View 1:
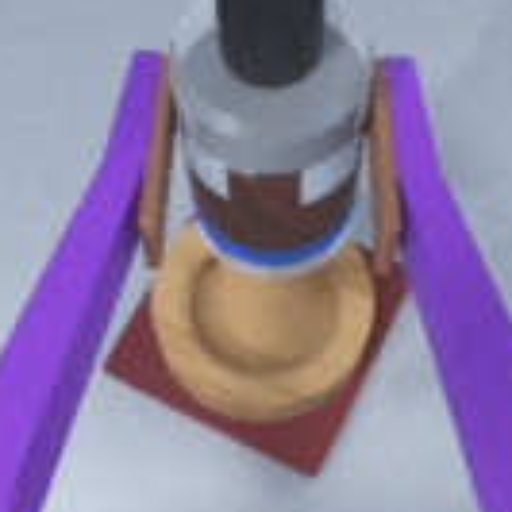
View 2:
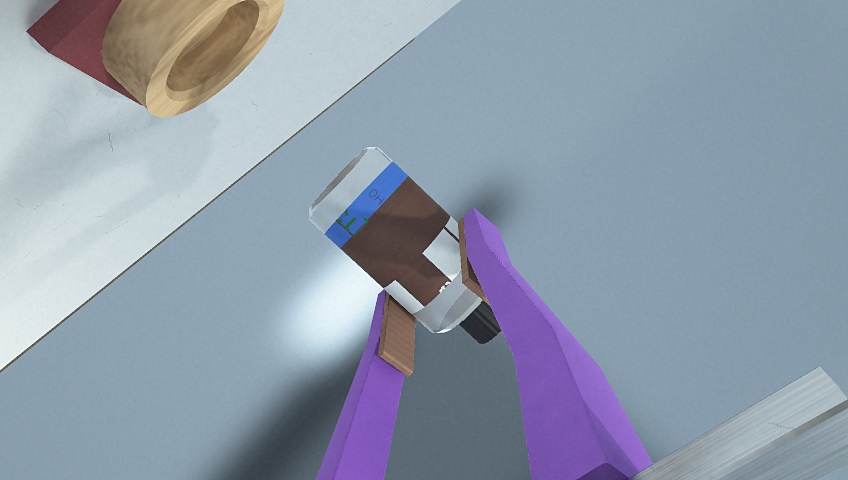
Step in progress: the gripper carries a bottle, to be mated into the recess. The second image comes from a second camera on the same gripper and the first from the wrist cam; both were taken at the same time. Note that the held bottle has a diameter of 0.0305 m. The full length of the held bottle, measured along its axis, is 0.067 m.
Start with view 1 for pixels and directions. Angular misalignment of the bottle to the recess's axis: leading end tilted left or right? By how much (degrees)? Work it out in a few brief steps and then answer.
Leading end at (274, 210)
50 mm back along its center line: (271, 65)
If it were straight, that would be at (279, 69)
The difference has a component of 7.5 px left
At about 6.66 px/mm, that's 7.5 / 6.66 = 1.1 mm
Its tail end leans asin(1.1 / 50) = 1° that way, so its leading end points right
So: 1 degree right
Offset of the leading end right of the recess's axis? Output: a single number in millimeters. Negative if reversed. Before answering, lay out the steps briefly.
Leading end at (274, 210), recess at (262, 298)
Gap along the axis ≈ 50.5 mm
Pushed straight in, it lands at (271, 298)
Its miss has a component of 9.0 px right
Scale that way ≈ 4.19 px/mm
Offset = 9.0 / 4.19 = 2.1 mm
So: 2.1
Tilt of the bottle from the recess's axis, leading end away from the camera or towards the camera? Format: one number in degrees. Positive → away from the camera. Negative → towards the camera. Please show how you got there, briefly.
Leading end at (274, 210)
50 mm back along its center line: (271, 65)
If it were straight, that would be at (279, 69)
The difference has a component of 3.8 px away from the camera
At about 5.58 px/mm, that's 3.8 / 5.58 = 0.7 mm
Its tail end leans asin(0.7 / 50) = 1° that way, so its leading end points towards the camera
So: -1
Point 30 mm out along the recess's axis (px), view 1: (263, 250)
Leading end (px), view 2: (338, 179)
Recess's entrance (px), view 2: (219, 51)
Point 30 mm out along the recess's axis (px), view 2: (293, 125)
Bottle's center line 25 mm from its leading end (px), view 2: (398, 235)
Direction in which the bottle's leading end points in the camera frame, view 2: [-0.72, -0.68, -0.11]
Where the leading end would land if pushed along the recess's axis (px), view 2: (215, 57)
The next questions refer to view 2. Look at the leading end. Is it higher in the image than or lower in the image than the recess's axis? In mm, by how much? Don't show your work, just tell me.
2.0 mm lower
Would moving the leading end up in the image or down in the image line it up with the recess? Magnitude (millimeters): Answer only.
2.0 mm up
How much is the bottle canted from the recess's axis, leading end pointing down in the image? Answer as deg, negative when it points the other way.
1
